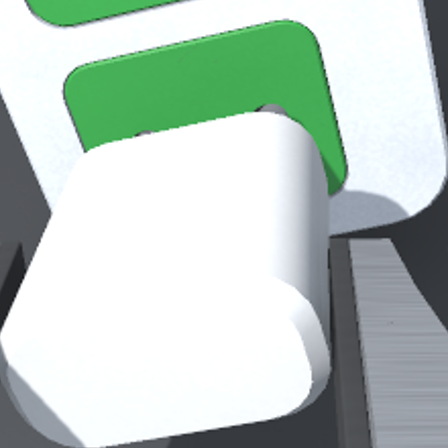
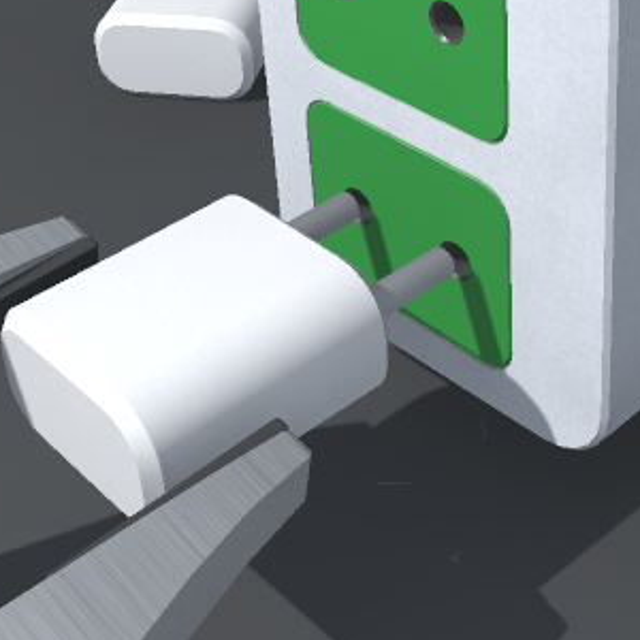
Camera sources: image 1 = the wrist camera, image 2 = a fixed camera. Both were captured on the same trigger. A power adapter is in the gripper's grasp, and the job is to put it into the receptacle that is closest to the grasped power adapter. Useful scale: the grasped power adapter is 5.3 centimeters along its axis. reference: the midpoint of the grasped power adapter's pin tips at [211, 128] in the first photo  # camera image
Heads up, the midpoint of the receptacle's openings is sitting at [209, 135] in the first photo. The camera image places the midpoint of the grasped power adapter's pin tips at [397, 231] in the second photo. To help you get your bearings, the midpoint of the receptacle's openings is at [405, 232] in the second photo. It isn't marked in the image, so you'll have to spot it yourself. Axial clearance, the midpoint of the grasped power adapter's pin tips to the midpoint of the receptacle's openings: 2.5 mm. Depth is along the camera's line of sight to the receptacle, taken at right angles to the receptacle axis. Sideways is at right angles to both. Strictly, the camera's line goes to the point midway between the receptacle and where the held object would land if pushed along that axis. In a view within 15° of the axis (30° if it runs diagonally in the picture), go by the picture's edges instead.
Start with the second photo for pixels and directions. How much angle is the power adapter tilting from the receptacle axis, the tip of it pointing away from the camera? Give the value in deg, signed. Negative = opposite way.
-1

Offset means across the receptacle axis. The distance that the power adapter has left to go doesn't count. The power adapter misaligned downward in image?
No

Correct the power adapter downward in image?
Yes

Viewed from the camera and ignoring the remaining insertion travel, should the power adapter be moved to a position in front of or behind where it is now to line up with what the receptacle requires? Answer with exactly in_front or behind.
behind

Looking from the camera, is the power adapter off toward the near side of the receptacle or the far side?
Near side

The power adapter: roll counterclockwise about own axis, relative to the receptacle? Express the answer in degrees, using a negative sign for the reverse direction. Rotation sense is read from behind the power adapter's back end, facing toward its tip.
1

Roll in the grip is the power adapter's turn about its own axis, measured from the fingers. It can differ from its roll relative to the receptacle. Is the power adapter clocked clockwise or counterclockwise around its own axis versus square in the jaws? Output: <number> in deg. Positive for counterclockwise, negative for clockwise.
14

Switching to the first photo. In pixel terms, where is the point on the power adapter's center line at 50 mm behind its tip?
[163, 355]

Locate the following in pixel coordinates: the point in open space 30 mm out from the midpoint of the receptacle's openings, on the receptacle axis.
[194, 248]

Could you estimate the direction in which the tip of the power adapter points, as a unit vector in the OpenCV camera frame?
[0.03, -0.50, 0.86]

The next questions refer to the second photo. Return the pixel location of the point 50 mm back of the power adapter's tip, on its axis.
[92, 408]

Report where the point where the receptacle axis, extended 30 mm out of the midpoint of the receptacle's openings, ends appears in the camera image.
[241, 337]

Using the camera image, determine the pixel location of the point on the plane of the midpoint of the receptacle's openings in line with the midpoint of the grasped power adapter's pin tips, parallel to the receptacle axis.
[410, 223]

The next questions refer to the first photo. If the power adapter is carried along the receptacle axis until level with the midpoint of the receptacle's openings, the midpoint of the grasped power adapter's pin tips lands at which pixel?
[212, 121]
